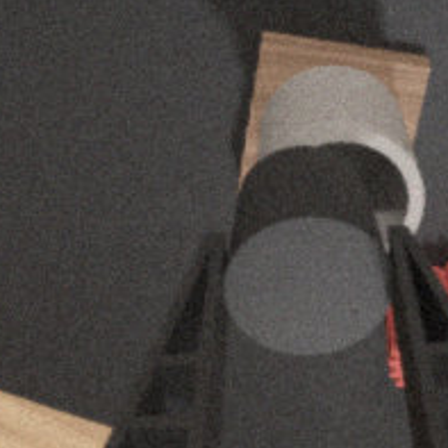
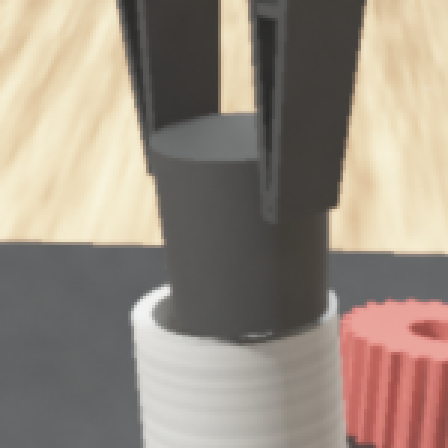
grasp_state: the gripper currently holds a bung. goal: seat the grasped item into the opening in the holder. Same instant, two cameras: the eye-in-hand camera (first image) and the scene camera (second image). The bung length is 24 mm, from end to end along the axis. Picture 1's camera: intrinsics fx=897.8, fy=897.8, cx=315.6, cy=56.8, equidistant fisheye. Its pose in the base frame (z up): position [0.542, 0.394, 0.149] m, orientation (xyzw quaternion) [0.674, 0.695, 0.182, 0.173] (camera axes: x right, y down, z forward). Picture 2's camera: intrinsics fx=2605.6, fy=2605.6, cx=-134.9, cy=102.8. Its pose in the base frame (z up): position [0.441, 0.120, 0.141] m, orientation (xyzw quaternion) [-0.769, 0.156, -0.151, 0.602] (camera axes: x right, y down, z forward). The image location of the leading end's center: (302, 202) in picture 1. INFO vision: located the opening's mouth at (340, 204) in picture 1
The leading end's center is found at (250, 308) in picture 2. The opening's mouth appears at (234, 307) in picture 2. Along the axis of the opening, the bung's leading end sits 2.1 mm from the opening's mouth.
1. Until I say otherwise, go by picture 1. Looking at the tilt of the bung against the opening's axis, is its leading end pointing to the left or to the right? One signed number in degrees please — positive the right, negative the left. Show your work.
Leading end at (302, 202)
20 mm back along its center line: (308, 274)
If it were straight, that would be at (304, 271)
The difference has a component of 3.0 px to the right
At about 7.15 px/mm, that's 3.0 / 7.15 = 0.4 mm
Its tail end leans asin(0.4 / 20) = 1° that way, so its leading end points to the left
So: -1
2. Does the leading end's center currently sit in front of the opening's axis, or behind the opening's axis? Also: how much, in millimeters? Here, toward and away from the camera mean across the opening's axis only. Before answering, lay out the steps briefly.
Picture 1: leading end at (302, 202), opening at (340, 204)
Picture 2: leading end at (250, 308), opening at (234, 307)
Let g be the gap along the axis, d the offset away from picture 1's camera, and s the offset to the right in picture 1
s ≈ -6.1 mm
In picture 1 it looks -0.9 mm out along the axis: 0.49 g + 0.87 d + 0.04 s = -0.9
In picture 2 it looks -0.3 mm out along the axis: 0.93 g + 0.22 d + 0.29 s = -0.3
Solving: g = 2.0 mm, d = -1.9 mm
So: in front, 1.9 mm
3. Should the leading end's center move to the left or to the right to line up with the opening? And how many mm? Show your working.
Leading end at (302, 202), opening at (340, 204)
Gap along the axis ≈ 2.1 mm
Pushed straight in, it lands at (301, 196)
Its miss has a component of 37.9 px to the left
Scale that way ≈ 6.18 px/mm
Offset = 37.9 / 6.18 = 6.1 mm
So: right, 6.1 mm
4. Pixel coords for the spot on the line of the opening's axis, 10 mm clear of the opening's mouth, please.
(344, 235)
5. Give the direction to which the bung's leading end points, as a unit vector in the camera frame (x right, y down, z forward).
[-0.06, -0.36, 0.93]
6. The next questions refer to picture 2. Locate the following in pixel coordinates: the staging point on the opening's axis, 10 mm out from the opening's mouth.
(229, 238)
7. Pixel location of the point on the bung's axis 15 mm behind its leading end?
(243, 200)
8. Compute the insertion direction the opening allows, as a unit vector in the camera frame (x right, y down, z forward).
[0.11, 0.95, 0.28]
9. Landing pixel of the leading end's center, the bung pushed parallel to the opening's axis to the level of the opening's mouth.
(251, 323)
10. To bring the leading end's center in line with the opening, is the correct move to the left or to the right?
left
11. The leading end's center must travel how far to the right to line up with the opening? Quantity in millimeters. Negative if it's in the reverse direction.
-2.1
